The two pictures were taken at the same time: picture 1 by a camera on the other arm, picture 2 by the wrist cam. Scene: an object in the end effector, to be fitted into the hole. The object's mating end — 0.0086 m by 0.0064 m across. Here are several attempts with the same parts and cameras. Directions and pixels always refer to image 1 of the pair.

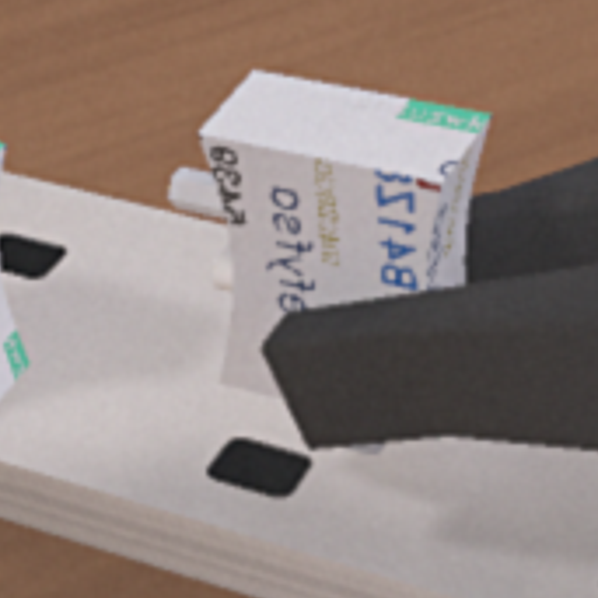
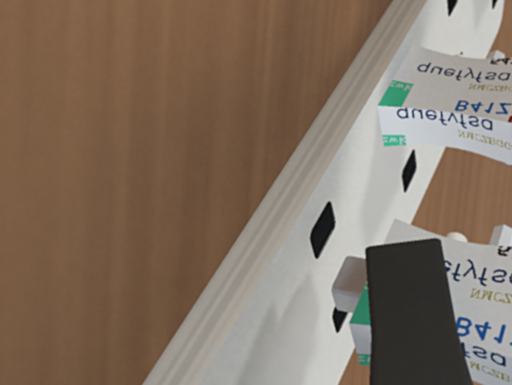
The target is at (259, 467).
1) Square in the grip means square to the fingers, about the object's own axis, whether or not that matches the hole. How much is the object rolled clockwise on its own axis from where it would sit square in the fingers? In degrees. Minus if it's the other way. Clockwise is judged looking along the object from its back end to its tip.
0.0
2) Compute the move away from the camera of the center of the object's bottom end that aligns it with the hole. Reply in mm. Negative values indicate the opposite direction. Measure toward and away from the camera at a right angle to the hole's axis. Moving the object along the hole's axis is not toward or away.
4.0
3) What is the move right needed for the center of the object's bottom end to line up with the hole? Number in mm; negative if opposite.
-9.7
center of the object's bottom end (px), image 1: (352, 429)
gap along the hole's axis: 8.4 mm

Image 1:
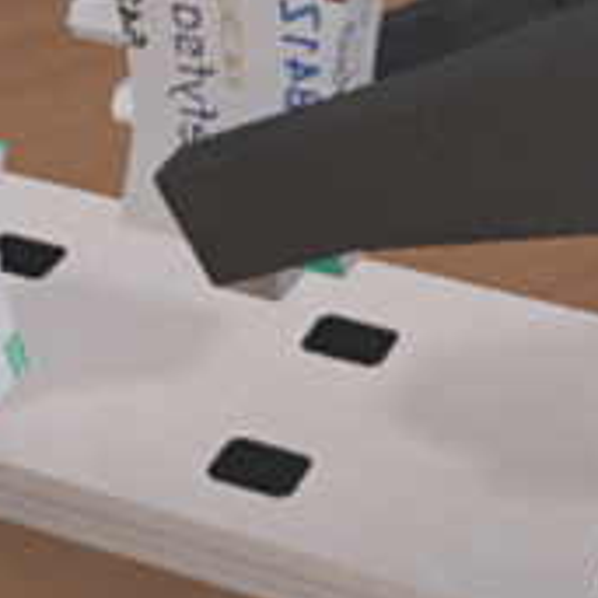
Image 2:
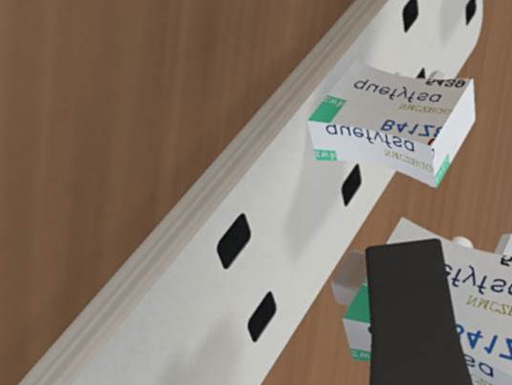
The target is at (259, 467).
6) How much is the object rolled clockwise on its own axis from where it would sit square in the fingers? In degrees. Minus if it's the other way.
0.0
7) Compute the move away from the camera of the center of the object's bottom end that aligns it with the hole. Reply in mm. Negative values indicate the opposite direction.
0.0
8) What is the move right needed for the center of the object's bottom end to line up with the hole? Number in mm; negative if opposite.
0.0
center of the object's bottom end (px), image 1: (255, 277)
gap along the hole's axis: 24.6 mm

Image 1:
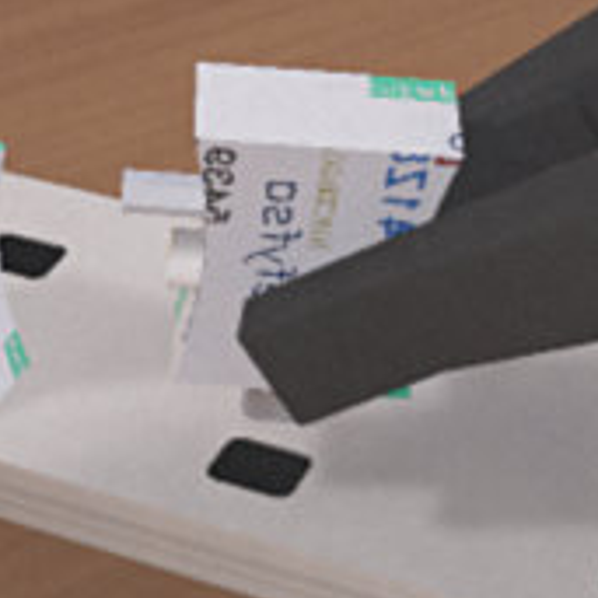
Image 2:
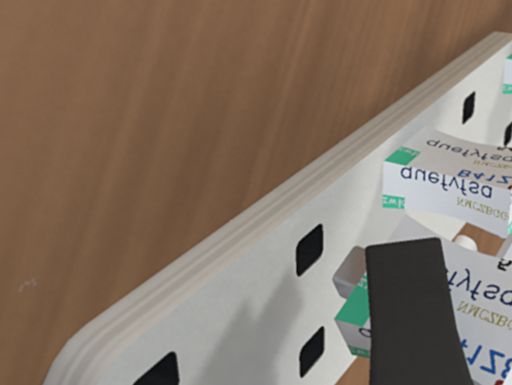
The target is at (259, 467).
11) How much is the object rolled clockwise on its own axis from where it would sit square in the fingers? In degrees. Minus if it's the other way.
-6.8
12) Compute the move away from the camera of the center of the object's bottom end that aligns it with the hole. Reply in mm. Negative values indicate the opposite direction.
1.5
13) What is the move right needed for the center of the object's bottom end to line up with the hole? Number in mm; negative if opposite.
-2.6
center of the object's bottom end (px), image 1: (283, 402)
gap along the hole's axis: 9.9 mm
